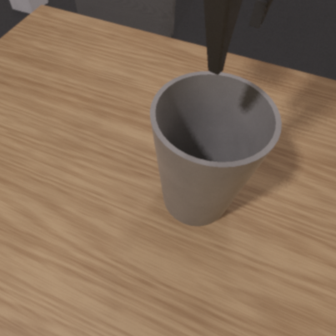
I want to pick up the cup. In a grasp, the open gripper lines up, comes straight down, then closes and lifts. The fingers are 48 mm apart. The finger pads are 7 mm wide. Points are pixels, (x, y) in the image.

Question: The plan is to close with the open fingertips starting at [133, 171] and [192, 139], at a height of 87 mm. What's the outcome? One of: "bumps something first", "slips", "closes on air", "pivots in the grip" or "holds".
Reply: holds
